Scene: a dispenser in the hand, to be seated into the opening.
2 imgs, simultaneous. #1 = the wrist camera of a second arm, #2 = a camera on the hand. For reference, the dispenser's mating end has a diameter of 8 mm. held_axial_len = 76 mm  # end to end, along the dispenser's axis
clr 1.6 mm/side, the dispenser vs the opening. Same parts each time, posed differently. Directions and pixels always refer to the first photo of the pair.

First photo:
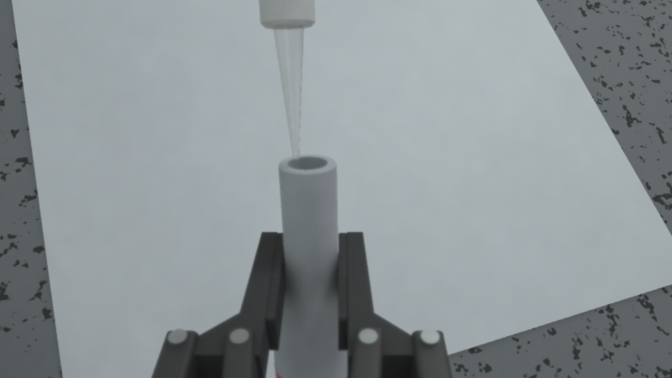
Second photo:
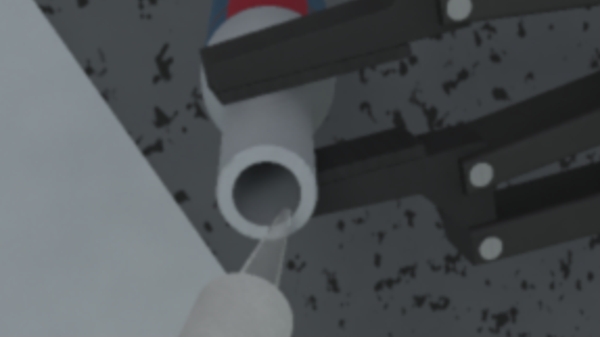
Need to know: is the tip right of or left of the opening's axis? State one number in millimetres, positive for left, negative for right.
3.1

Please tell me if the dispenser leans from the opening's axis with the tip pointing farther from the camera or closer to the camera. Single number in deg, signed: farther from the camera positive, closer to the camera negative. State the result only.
-11

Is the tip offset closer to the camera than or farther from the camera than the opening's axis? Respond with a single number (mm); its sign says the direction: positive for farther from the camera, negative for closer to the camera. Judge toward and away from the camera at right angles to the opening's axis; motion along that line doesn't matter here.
-2.4
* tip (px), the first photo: [296, 159]

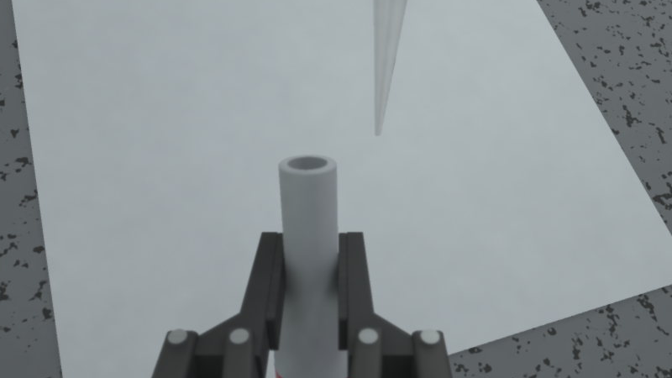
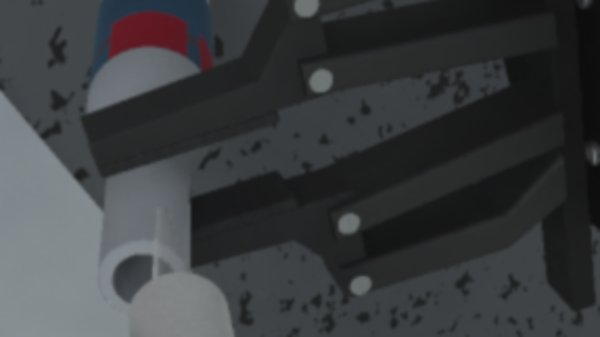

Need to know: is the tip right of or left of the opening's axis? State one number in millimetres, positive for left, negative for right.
-18.8

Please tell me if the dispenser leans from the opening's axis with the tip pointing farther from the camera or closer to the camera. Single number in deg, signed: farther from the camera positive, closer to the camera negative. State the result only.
6

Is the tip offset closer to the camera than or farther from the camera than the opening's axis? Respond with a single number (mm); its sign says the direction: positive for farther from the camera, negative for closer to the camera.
-8.3
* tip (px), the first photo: [377, 134]

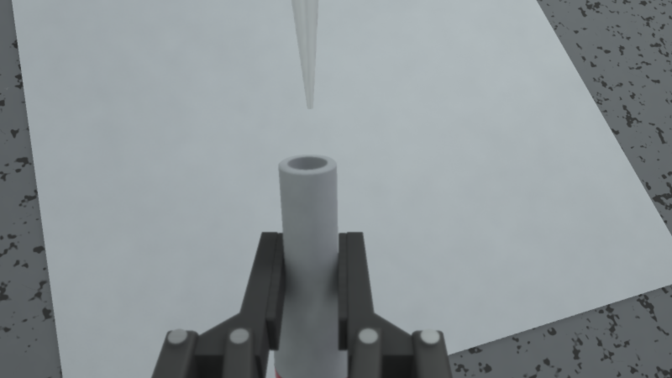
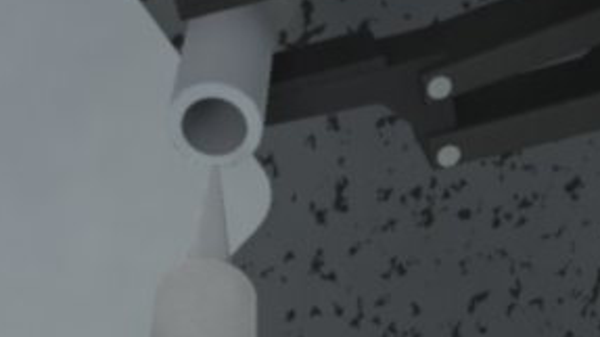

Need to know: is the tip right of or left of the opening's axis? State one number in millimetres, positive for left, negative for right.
-1.3

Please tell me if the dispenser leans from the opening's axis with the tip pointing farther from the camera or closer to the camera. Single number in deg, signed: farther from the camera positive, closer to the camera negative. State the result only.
3

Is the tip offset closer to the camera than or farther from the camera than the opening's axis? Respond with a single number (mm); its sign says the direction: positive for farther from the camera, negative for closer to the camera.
-1.9
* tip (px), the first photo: [310, 108]

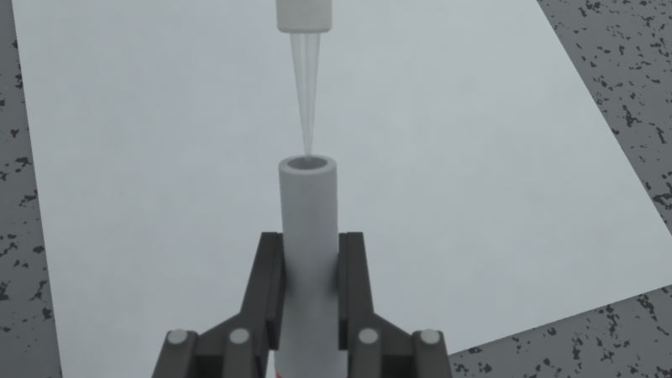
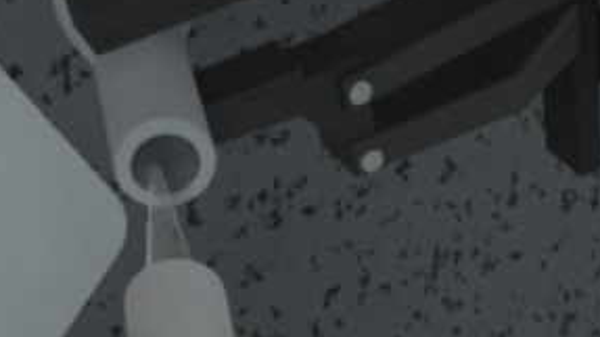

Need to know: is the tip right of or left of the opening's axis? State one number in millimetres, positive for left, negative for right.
-0.3

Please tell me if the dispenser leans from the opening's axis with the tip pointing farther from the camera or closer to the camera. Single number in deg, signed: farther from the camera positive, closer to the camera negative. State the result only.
-2

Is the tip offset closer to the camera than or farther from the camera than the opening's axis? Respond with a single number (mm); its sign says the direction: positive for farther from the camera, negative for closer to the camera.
1.8
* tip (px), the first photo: [308, 160]

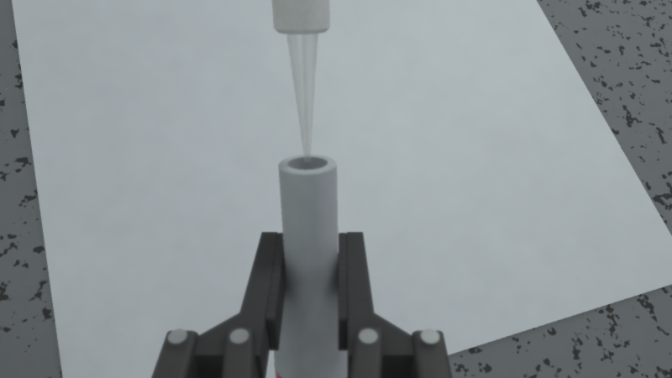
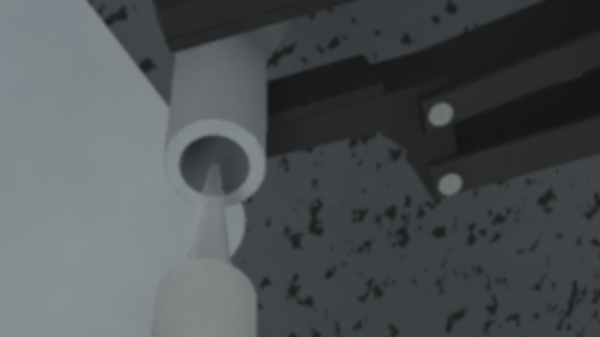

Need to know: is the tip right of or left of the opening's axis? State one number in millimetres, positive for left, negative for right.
0.0

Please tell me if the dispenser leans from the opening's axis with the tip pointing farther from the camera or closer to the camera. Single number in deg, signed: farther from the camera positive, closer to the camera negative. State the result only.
0

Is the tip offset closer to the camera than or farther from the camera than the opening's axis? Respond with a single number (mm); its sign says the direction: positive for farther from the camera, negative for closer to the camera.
0.0
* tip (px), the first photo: [307, 161]

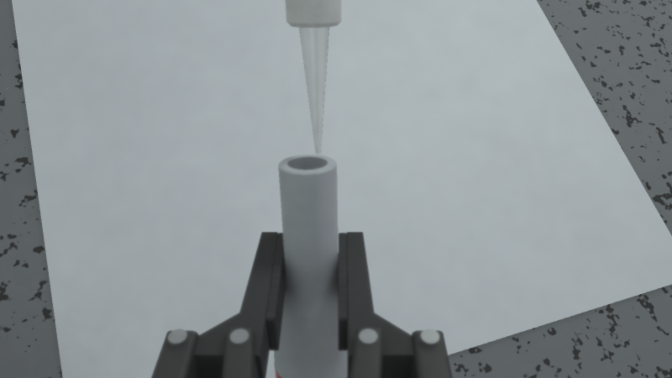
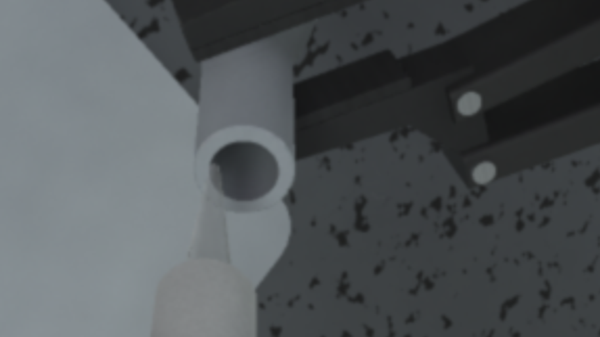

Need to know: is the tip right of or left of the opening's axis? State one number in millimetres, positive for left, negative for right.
-3.1

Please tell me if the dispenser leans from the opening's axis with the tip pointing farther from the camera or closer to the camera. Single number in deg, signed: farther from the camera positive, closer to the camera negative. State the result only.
0

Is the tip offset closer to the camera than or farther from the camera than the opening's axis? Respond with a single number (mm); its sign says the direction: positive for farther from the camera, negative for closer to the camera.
3.8
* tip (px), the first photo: [318, 152]
